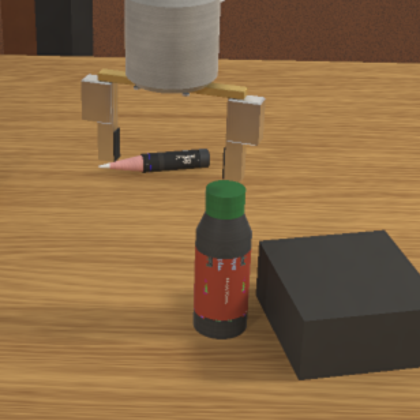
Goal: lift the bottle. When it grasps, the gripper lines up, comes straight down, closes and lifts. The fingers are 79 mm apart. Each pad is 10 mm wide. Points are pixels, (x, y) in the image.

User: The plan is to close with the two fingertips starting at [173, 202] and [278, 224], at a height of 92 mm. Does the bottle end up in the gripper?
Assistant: Yes.
